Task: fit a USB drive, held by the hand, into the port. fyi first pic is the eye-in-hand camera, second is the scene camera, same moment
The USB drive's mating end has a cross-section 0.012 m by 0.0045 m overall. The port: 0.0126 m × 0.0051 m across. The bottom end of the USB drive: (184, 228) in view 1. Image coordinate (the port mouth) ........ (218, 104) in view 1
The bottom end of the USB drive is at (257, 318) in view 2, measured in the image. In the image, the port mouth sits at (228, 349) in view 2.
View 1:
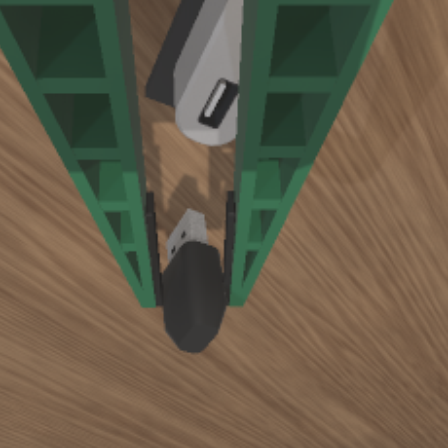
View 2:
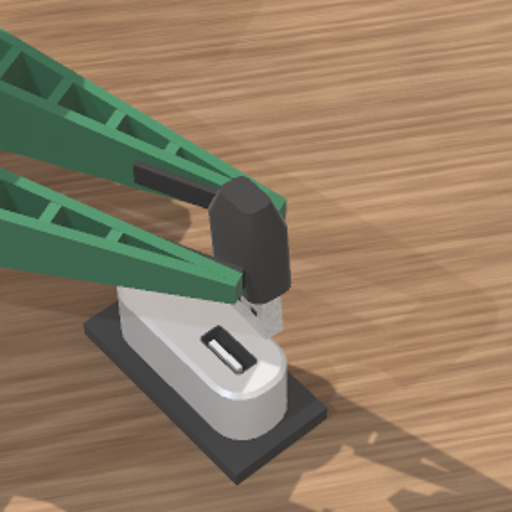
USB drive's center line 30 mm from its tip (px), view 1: (196, 325)
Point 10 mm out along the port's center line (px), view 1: (220, 134)
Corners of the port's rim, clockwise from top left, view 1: (220, 79), (239, 87), (216, 127), (198, 121)
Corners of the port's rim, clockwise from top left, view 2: (200, 338), (218, 326), (256, 361), (238, 374)
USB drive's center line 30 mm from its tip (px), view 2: (246, 209)
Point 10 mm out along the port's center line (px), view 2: (227, 321)
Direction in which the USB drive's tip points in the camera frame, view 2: [0.05, 0.77, 0.63]
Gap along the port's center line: 28 mm
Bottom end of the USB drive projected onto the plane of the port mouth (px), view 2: (259, 400)
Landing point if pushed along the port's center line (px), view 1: (181, 144)
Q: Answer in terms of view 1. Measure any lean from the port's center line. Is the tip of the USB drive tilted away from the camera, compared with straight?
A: Yes
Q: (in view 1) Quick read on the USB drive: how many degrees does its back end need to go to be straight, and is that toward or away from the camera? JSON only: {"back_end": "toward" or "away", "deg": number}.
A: {"back_end": "away", "deg": 5}
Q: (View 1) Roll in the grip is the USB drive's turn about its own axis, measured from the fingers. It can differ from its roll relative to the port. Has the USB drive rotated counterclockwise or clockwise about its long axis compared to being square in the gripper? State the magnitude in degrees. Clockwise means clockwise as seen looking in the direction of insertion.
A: Clockwise, 29°
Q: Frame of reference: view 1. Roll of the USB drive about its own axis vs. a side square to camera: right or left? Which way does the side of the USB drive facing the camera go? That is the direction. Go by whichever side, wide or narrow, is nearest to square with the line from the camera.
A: Right
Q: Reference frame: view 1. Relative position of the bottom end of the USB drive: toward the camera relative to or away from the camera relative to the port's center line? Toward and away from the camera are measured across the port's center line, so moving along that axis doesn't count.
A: Away
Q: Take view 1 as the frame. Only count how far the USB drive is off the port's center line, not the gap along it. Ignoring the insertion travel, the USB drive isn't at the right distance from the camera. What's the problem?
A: It's too far from the camera.
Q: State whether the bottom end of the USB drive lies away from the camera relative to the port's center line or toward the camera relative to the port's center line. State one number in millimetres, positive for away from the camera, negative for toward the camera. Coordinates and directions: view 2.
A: -14
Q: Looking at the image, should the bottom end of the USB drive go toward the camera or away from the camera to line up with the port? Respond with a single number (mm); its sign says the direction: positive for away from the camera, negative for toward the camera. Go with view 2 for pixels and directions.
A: 14
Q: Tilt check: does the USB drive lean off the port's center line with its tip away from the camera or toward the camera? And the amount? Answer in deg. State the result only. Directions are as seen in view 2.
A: Toward, 5°
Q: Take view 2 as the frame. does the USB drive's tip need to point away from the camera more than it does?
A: yes
